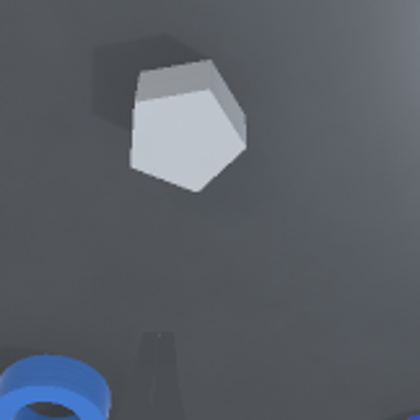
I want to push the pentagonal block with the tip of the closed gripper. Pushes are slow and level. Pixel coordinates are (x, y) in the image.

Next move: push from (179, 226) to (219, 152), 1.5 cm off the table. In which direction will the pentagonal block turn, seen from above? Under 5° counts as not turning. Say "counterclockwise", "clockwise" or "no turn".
counterclockwise
